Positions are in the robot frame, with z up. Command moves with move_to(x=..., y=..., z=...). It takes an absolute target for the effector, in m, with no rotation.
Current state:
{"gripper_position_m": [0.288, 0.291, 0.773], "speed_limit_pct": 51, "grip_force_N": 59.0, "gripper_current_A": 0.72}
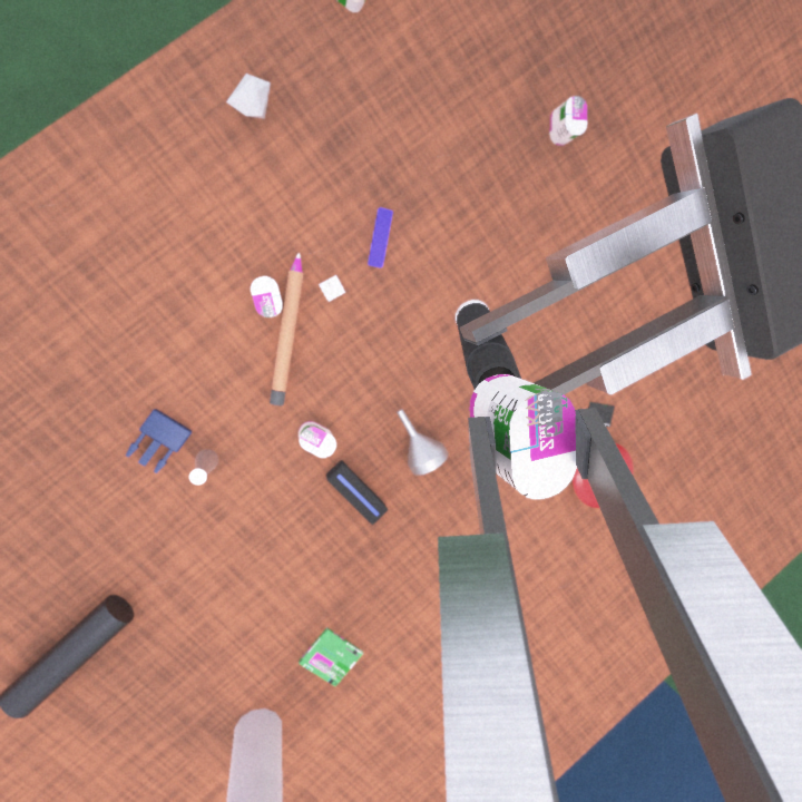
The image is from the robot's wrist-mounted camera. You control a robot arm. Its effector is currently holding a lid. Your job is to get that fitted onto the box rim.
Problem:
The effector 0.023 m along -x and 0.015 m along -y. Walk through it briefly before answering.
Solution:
Now at [0.288, 0.291, 0.773]
Move by [-0.023, -0.015, 0.000]
x: 0.288 - 0.023 = 0.265
y: 0.291 - 0.015 = 0.276
z: 0.773 + 0.000 = 0.773
=> move_to(x=0.265, y=0.276, z=0.773)
